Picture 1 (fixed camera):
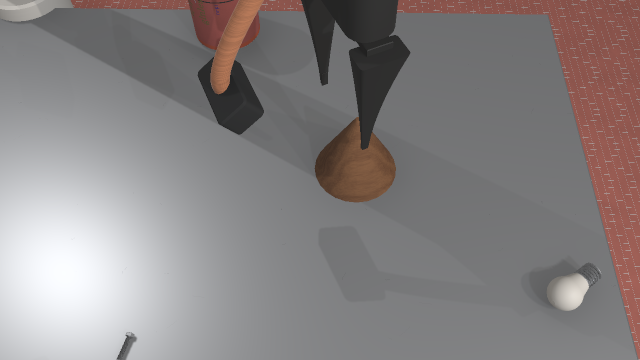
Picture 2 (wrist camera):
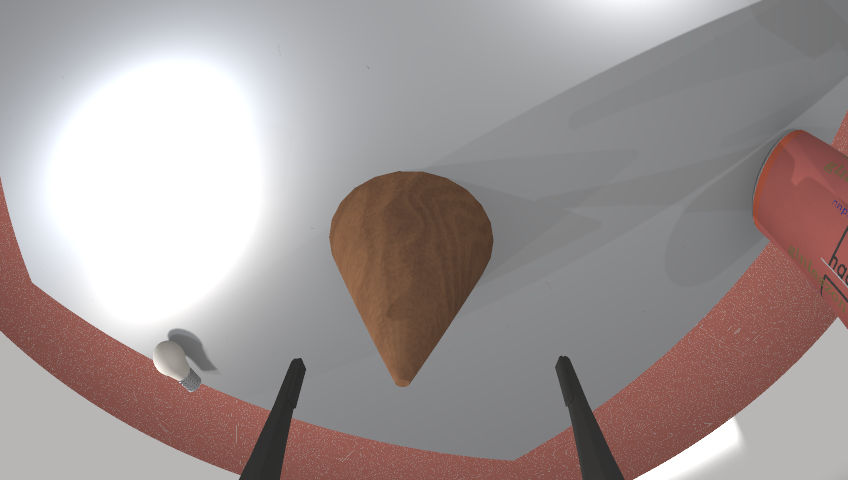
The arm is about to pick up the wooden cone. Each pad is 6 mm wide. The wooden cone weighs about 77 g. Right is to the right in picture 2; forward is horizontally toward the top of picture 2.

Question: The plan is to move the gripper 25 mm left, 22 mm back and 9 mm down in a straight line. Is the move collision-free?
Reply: Yes.
